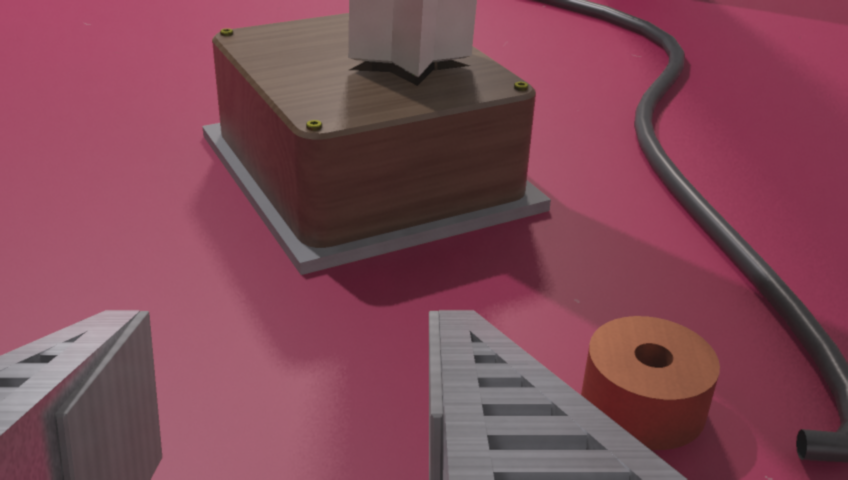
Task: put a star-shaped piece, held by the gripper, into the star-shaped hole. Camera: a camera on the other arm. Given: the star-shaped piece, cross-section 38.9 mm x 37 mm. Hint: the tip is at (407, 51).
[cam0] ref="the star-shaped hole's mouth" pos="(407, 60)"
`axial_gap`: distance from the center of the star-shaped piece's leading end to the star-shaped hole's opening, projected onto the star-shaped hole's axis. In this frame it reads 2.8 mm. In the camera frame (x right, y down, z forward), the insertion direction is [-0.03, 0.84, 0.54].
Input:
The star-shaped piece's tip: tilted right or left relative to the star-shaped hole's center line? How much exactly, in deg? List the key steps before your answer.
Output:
Tip at (407, 51)
10 mm back along its center line: (408, 21)
If it were straight, that would be at (407, 21)
The difference has a component of 0.9 px right
At about 3.22 px/mm, that's 0.9 / 3.22 = 0.3 mm
Its tail end leans asin(0.3 / 10) = 2° that way, so its tip points left
Answer: left, 2 degrees

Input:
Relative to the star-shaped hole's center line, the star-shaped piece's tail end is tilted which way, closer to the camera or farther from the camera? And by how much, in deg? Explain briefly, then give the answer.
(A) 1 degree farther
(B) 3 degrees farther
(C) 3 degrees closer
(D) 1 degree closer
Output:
Tip at (407, 51)
10 mm back along its center line: (408, 21)
If it were straight, that would be at (407, 21)
The difference has a component of 0.5 px closer to the camera
At about 1.1 px/mm, that's 0.5 / 1.1 = 0.5 mm
Its tail end leans asin(0.5 / 10) = 3° that way, so its tip points farther from the camera
Answer: C

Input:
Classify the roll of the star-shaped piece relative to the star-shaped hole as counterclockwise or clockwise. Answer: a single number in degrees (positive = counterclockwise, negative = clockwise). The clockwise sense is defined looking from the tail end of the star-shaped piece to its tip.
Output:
0

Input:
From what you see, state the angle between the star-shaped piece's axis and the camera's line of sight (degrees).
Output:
66 degrees

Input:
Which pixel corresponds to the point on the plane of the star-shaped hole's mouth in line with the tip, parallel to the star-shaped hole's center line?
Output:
(407, 60)

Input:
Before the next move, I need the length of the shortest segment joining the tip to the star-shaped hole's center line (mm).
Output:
0.1 mm
